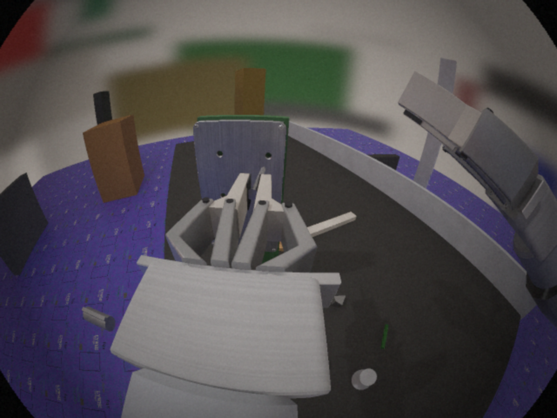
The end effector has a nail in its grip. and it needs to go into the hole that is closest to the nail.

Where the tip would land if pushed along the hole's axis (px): [268, 155]
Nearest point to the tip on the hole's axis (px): [264, 166]
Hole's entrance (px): [268, 155]
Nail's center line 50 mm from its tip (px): [254, 191]

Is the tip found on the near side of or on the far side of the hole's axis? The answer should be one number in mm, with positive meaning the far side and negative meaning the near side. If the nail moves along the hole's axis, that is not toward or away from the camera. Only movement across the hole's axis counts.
0.0
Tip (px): [264, 166]
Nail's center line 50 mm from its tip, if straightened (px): [256, 191]

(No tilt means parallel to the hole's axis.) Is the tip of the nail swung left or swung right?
It's swung right.

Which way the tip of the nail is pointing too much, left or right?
It points too much to the right.

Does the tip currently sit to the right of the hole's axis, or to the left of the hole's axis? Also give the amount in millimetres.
Left, 0.4 mm
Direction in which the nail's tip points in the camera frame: [0.10, -0.56, 0.83]
